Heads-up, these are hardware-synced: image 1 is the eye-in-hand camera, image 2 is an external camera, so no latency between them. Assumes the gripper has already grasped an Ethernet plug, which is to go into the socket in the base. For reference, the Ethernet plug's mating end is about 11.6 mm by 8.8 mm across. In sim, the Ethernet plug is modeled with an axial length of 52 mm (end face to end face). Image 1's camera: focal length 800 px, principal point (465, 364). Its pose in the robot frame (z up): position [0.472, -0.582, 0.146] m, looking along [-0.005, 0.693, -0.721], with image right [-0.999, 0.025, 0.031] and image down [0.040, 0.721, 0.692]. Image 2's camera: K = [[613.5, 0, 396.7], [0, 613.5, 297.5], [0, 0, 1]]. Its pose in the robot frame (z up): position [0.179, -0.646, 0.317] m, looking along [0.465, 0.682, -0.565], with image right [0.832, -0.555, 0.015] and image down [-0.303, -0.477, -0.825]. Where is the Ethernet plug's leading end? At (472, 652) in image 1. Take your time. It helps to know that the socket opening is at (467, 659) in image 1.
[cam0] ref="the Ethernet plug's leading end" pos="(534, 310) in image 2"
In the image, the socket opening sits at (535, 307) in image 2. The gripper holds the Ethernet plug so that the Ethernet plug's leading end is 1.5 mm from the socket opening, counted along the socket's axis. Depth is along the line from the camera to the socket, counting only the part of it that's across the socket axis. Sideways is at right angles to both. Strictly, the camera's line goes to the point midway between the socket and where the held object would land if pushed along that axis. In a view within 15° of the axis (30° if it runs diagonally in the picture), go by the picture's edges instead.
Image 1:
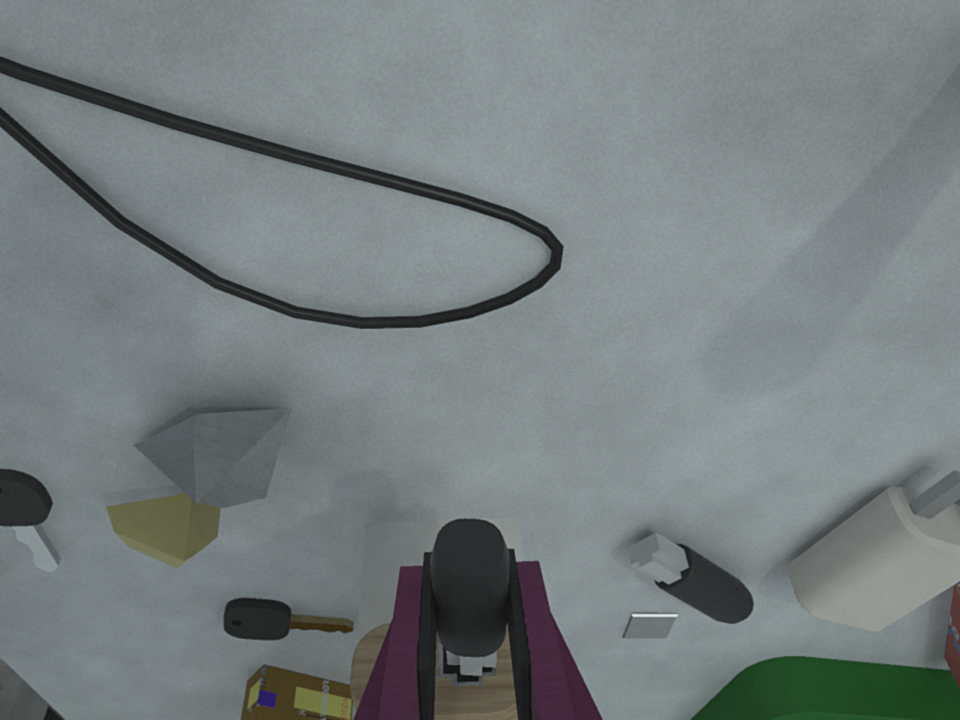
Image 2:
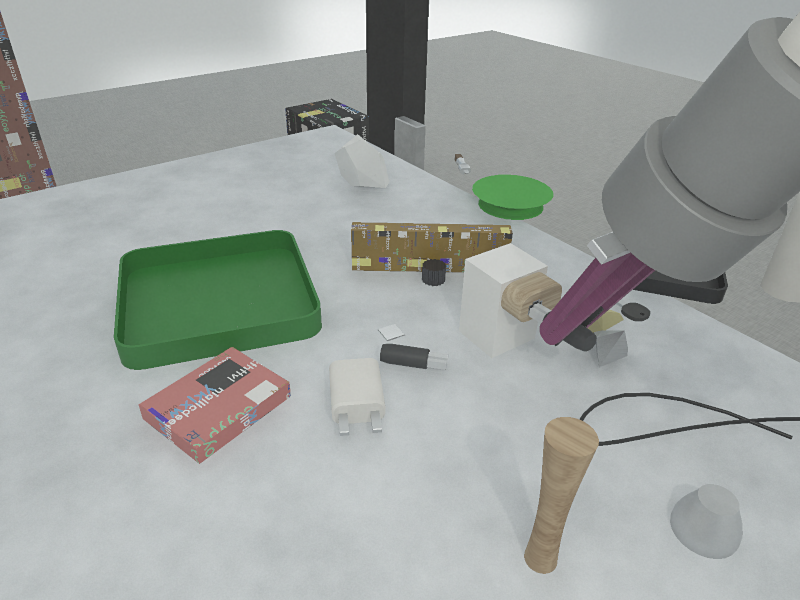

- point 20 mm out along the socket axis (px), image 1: (465, 618)
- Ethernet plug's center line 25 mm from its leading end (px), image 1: (471, 607)
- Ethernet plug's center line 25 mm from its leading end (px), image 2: (559, 325)
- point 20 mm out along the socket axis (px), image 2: (554, 321)
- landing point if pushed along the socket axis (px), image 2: (533, 309)
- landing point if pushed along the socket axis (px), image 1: (472, 655)

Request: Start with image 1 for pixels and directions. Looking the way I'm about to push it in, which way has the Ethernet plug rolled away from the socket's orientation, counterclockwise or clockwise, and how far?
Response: Clockwise, 6°.

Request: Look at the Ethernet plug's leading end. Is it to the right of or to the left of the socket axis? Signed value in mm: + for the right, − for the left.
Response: +1

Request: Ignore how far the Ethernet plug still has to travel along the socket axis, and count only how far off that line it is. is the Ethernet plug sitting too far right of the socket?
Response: yes

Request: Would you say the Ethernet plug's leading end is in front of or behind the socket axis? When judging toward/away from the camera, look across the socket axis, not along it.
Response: behind

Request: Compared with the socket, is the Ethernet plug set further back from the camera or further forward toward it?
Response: Further back

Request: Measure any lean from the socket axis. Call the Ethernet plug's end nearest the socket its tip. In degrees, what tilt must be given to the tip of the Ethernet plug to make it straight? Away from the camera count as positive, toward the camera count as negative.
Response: -4°

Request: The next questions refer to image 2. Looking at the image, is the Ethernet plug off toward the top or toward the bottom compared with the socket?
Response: It's off toward the bottom of the image.

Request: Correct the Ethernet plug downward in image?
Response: No

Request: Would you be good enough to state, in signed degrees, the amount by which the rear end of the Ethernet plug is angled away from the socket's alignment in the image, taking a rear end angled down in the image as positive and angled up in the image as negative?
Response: -3°

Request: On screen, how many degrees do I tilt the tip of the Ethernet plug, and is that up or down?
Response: 3°, up
